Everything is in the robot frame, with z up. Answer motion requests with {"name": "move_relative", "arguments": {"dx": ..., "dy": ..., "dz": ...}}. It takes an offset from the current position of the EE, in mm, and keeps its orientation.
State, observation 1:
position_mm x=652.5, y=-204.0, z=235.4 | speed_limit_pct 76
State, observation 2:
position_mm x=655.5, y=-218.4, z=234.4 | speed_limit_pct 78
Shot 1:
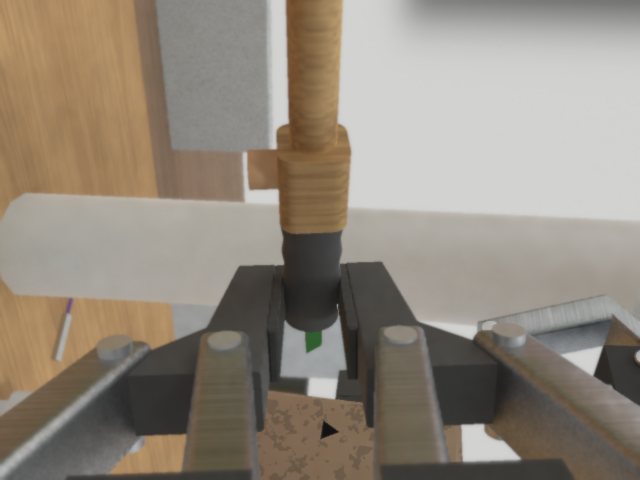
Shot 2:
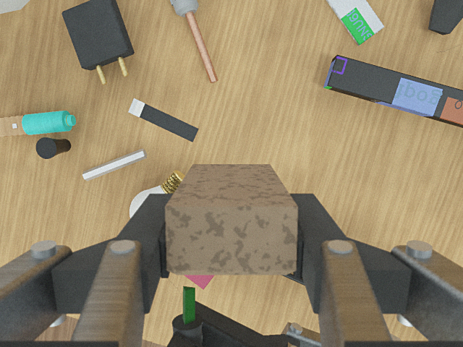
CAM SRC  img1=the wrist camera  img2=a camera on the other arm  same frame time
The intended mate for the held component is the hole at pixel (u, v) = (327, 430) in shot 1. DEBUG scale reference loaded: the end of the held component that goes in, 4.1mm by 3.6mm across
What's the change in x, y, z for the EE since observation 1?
x=3.0, y=-14.4, z=-1.0
